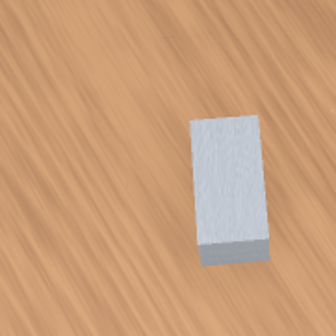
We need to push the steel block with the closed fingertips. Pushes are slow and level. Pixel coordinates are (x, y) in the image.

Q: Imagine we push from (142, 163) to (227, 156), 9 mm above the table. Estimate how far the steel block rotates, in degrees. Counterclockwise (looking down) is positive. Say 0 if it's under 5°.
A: -36

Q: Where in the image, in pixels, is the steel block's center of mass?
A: (229, 190)
